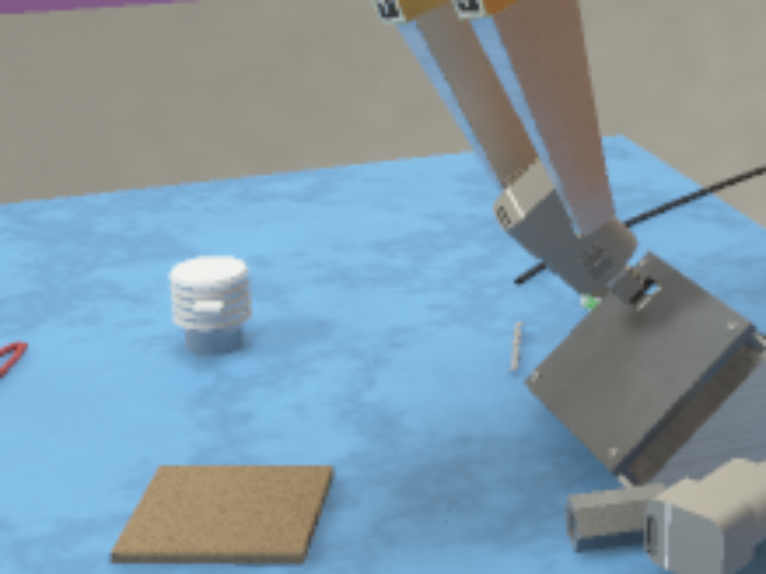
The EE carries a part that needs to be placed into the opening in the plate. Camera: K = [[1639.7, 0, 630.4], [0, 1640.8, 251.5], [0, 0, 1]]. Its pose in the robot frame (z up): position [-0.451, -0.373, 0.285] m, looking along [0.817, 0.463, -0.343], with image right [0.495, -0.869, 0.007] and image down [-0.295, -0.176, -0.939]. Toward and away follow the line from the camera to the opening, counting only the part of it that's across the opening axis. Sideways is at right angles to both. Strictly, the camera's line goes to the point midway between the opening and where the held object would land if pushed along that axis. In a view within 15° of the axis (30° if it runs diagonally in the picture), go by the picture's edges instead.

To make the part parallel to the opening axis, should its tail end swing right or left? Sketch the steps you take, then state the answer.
Tip at (631, 288)
50 mm back along its center line: (547, 209)
If it were straight, that would be at (551, 205)
The difference has a component of 5.9 px left
At about 2.72 px/mm, that's 5.9 / 2.72 = 2.2 mm
Its tail end leans asin(2.2 / 50) = 3° that way, so its tip points right
So: Right
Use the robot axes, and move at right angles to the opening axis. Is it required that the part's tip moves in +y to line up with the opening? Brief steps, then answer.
Move right ≈ 2.2 mm, along [0.57, -0.50, 0.65]
Move away from the camera ≈ 7.5 mm, along [0.62, 0.78, 0.06]
y: 2.2 × -0.5 + 7.5 × 0.78 = 4.8 mm
So: Yes
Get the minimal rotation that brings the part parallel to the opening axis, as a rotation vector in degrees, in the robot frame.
[1, 2, 0]
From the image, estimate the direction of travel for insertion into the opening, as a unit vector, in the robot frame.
[0.54, -0.37, -0.76]
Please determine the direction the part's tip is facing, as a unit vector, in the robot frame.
[0.56, -0.39, -0.73]
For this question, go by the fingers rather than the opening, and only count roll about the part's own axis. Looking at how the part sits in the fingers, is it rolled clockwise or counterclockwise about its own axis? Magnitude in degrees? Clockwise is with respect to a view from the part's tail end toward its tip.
Unclear from this view: somewhere between 39° clockwise and 13° counterclockwise. I'd look again from closer, or from another side.
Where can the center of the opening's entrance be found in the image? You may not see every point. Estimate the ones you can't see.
(643, 293)
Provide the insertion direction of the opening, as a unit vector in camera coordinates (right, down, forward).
[0.58, 0.62, 0.53]
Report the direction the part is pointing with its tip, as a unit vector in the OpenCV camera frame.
[0.61, 0.59, 0.53]
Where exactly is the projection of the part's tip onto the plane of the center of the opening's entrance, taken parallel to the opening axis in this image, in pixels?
(646, 304)
